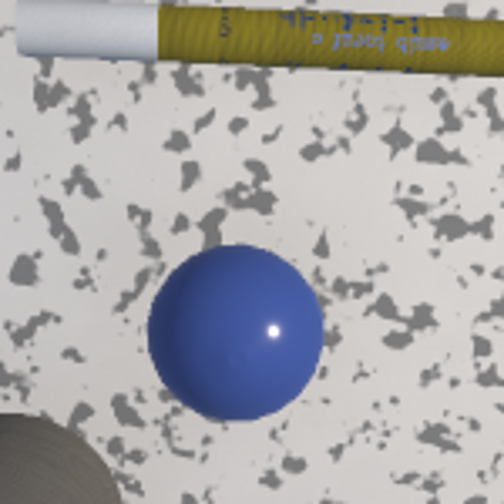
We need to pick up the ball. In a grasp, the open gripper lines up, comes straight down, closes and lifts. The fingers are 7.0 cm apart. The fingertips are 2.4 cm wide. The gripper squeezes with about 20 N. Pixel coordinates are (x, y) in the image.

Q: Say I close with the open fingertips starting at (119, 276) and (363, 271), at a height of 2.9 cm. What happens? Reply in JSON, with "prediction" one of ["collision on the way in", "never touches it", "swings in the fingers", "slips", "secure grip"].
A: {"prediction": "secure grip"}
